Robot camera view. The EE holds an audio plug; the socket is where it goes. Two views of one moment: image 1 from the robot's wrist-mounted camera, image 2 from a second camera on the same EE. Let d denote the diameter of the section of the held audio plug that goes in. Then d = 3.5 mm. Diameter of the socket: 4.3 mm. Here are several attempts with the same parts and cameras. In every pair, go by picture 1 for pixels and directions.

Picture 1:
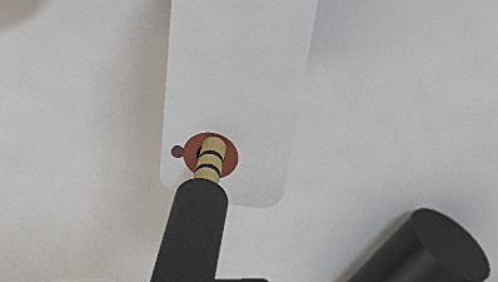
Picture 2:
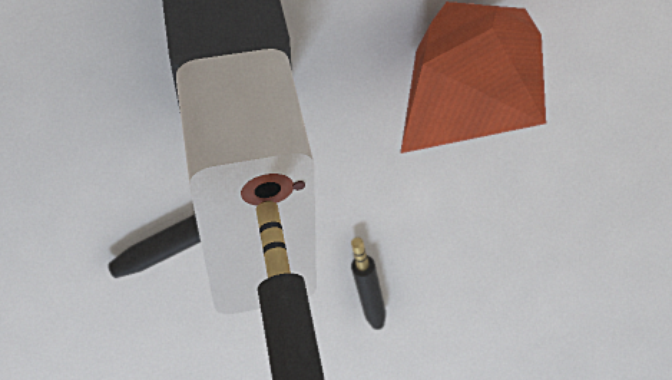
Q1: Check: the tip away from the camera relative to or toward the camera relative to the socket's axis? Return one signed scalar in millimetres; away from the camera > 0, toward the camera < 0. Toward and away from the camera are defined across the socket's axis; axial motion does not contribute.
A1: -2.7

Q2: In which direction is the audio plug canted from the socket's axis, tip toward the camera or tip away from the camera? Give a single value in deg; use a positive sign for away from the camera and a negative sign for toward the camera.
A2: +2
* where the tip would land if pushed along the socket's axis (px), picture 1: (215, 142)
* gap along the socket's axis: 0.9 mm

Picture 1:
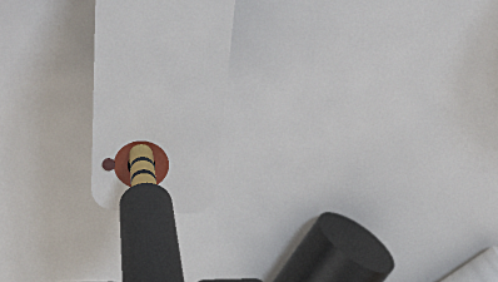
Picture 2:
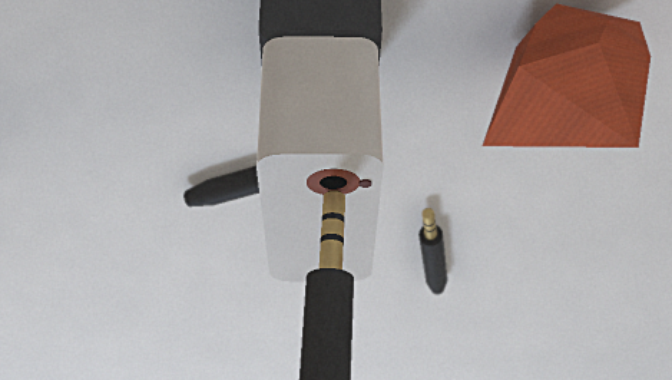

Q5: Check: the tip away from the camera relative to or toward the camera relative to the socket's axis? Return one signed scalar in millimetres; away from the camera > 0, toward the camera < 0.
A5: -2.5

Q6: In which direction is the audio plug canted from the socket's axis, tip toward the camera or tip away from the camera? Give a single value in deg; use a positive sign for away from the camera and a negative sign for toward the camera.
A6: 0
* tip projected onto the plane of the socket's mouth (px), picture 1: (140, 150)
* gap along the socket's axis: 0.6 mm
